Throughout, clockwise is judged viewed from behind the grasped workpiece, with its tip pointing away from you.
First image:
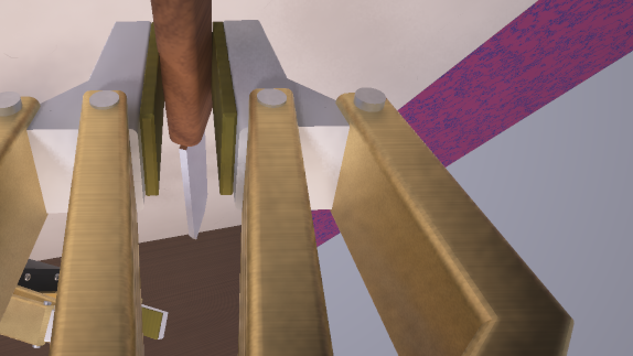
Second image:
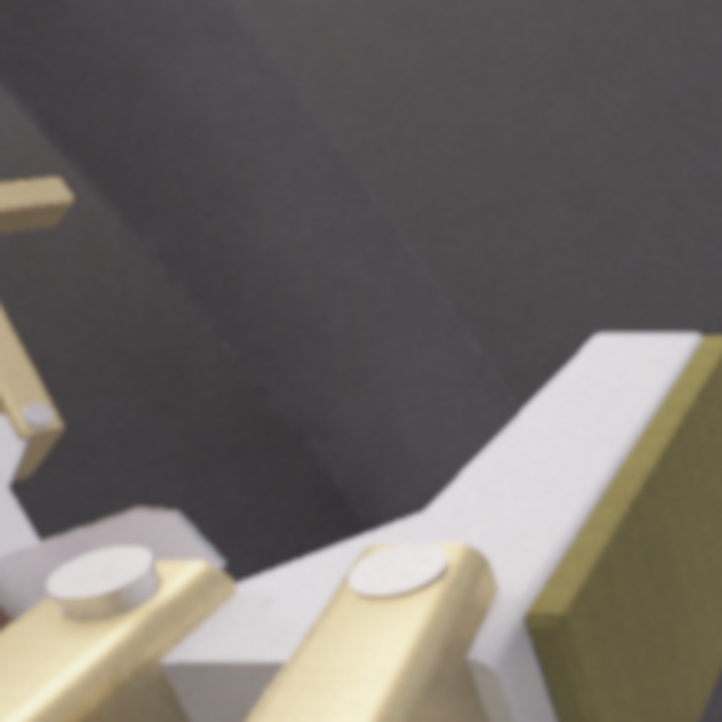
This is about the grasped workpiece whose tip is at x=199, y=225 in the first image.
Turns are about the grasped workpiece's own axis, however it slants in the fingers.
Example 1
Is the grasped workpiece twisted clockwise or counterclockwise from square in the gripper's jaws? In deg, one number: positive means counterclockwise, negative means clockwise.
-18
